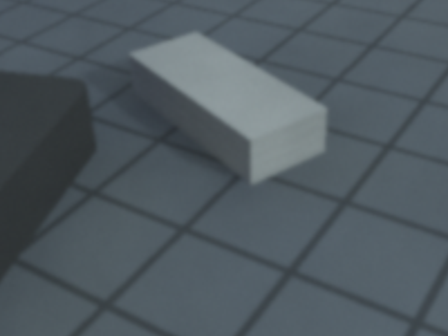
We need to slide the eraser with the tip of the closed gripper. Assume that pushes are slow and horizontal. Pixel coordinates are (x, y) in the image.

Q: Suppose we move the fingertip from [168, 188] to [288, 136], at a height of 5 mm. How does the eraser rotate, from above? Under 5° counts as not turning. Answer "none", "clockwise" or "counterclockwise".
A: counterclockwise
